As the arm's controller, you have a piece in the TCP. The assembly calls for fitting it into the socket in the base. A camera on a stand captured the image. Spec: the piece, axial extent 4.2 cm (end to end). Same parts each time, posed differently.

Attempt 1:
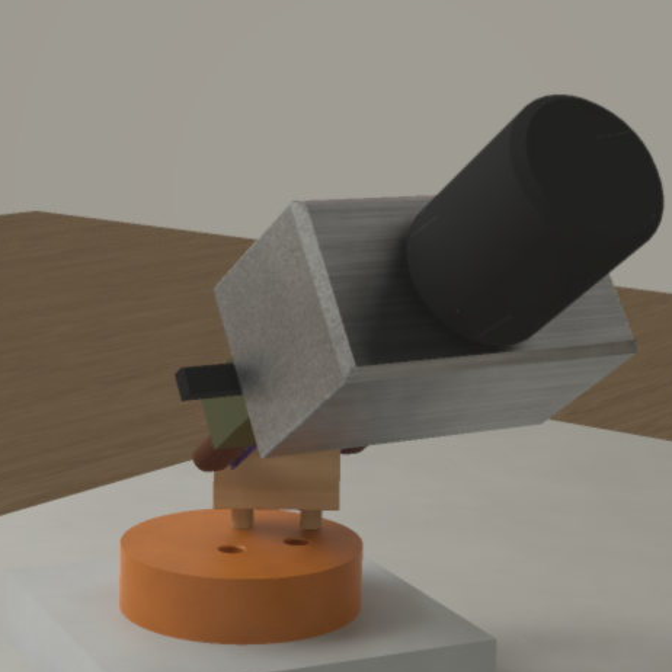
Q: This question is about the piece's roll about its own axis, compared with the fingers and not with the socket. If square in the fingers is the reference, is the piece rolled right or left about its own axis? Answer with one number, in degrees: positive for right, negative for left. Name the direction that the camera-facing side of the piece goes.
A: -32

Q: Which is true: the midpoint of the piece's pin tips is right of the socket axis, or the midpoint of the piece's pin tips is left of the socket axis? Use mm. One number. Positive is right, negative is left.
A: 3.8

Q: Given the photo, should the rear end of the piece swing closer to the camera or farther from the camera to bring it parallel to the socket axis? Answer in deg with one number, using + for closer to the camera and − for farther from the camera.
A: 0
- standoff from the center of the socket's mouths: 0.5 mm

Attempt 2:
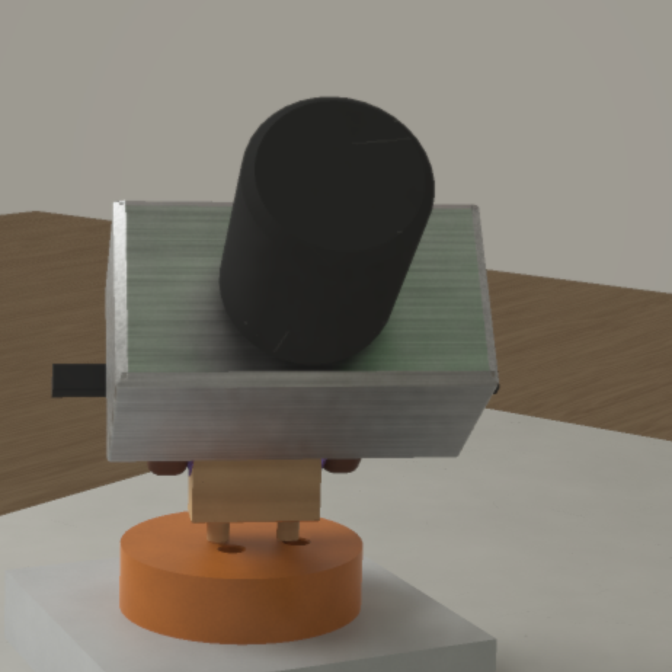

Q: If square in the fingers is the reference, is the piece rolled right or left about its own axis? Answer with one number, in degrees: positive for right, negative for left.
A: 0

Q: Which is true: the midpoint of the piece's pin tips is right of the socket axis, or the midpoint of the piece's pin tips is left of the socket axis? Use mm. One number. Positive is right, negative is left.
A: -3.9

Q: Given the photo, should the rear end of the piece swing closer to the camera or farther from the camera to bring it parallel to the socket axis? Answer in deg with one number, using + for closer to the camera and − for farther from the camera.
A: 0
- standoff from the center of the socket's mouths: 0.2 mm

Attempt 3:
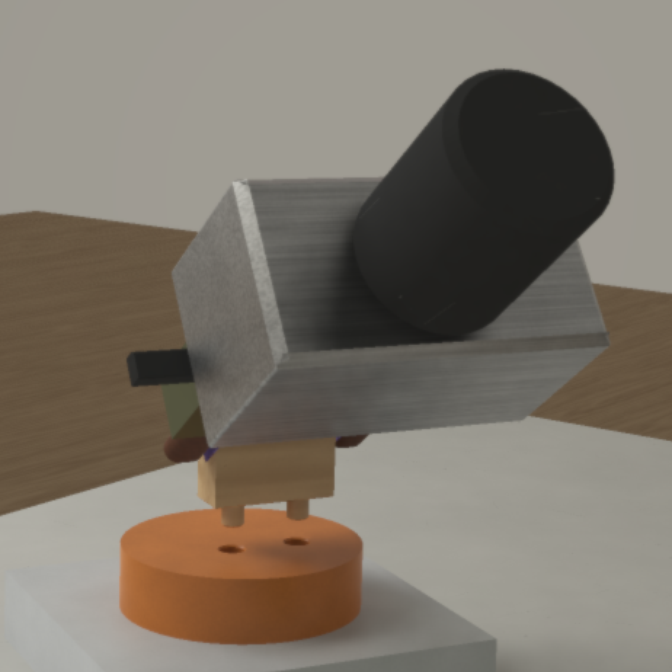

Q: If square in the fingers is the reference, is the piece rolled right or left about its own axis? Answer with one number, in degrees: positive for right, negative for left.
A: 0

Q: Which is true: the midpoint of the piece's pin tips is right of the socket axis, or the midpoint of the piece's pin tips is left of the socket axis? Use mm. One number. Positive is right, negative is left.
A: 0.0

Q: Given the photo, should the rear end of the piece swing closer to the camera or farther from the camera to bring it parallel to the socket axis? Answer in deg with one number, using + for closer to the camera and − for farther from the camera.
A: 0
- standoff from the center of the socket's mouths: 8.0 mm

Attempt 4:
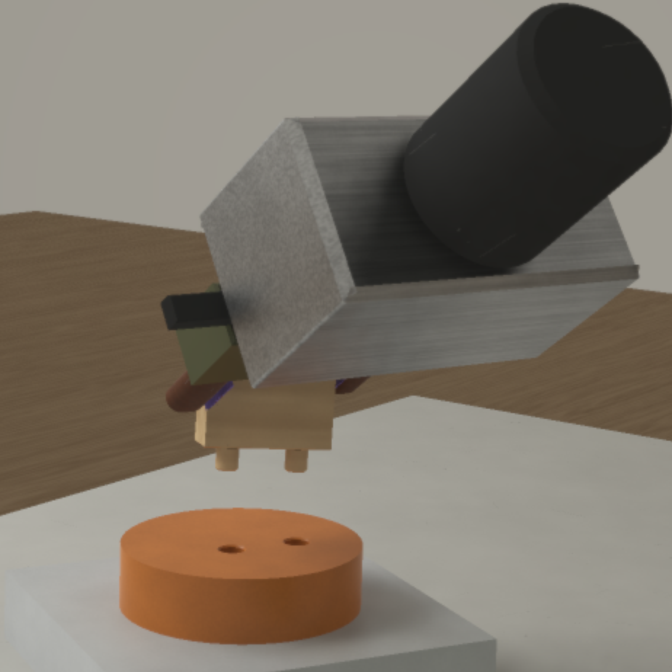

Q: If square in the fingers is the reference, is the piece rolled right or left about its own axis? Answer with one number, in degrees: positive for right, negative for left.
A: -18

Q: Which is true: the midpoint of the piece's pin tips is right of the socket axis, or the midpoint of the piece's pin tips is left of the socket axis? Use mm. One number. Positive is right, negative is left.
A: -1.8

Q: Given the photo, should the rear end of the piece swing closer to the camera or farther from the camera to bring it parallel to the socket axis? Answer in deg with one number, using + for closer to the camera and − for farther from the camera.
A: 6
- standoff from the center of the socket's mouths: 25.2 mm

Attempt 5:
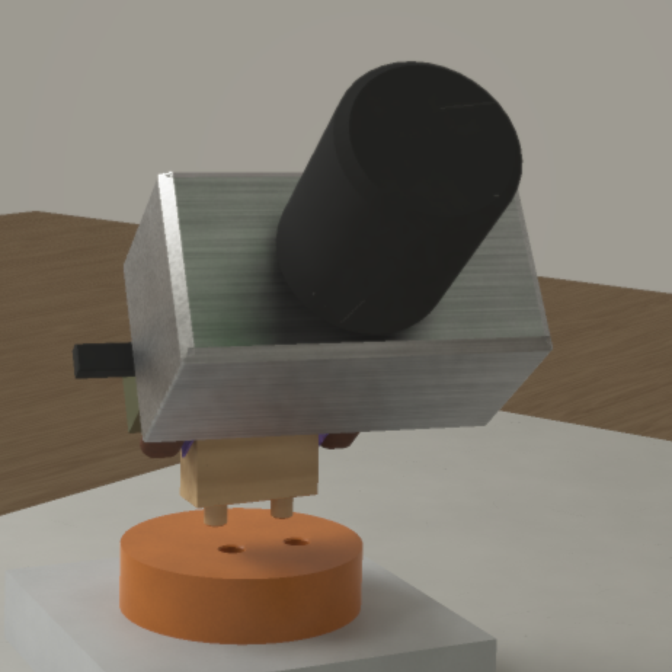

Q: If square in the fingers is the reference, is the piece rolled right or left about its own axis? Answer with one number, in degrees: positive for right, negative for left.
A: 7

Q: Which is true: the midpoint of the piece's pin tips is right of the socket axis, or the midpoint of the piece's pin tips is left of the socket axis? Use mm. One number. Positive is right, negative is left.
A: -5.3

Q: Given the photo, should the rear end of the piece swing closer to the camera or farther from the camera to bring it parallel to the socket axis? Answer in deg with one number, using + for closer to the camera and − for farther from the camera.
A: 0
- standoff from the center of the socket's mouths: 9.7 mm

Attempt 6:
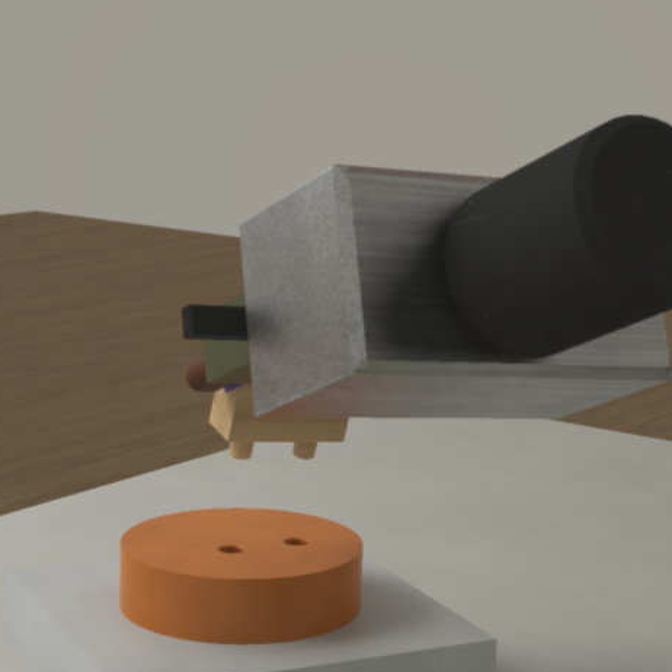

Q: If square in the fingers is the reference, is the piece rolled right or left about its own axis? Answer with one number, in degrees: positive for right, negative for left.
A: 0

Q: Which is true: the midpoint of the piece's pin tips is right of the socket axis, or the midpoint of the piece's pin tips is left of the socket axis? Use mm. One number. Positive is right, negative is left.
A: 1.5

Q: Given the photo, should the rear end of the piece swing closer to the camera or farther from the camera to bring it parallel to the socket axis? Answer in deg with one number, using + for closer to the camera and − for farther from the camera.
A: -8
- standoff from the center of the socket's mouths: 30.7 mm
